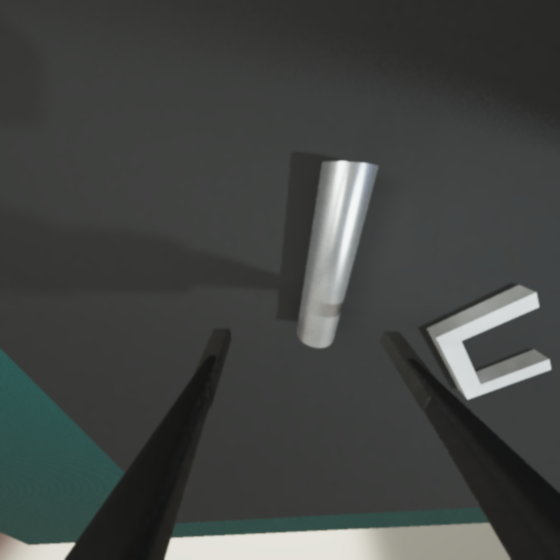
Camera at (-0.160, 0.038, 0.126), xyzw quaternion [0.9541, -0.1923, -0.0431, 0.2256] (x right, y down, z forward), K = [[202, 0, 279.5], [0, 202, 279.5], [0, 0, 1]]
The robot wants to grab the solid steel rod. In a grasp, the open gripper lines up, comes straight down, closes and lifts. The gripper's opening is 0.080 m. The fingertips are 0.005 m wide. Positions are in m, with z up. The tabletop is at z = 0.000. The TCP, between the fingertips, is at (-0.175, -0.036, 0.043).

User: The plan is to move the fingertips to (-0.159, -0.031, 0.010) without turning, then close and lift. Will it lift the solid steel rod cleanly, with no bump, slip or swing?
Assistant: Yes

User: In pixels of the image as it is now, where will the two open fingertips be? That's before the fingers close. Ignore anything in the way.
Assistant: (260, 285) and (381, 288)
